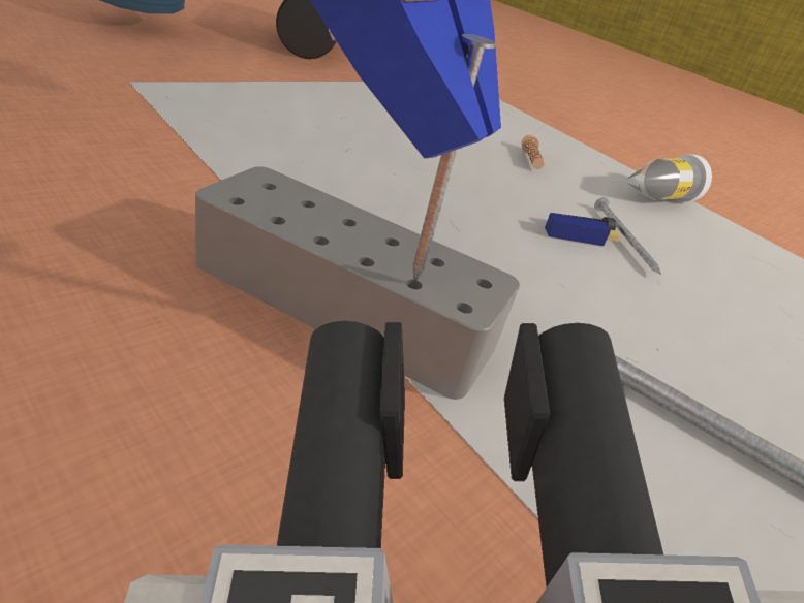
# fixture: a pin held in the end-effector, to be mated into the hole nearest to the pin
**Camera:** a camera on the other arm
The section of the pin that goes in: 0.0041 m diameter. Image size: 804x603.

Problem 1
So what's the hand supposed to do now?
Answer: It's lined up and straight, so guide it straight in.
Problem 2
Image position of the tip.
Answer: (414, 282)
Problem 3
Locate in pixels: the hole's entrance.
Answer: (414, 284)
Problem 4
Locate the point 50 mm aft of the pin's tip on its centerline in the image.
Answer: (452, 140)
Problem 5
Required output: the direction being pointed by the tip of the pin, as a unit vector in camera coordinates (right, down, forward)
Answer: [-0.20, 0.80, 0.57]
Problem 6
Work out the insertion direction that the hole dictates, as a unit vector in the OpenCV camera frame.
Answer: [-0.20, 0.80, 0.57]
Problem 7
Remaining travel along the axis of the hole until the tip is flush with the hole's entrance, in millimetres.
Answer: 1.0 mm
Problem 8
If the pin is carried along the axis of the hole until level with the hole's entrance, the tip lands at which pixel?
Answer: (414, 284)
